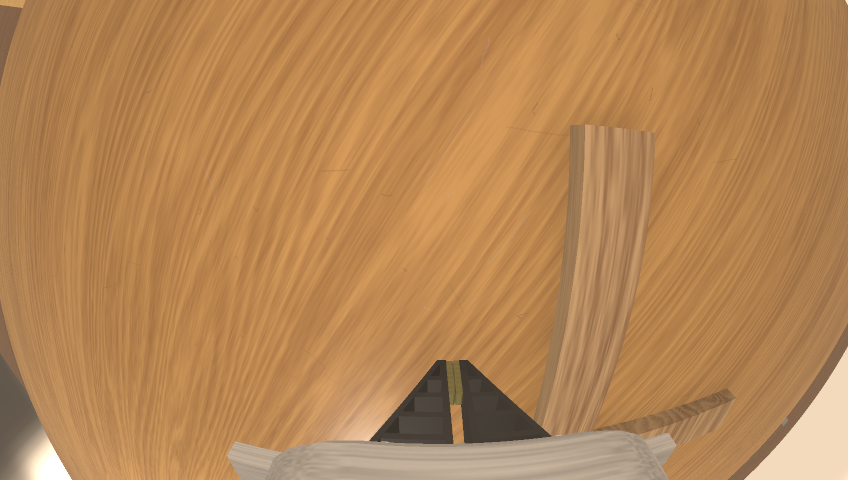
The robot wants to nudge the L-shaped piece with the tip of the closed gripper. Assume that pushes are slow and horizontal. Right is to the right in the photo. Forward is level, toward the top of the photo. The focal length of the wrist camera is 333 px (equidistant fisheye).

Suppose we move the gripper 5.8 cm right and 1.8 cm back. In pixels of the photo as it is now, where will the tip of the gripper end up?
[588, 389]

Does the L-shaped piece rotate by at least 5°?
No
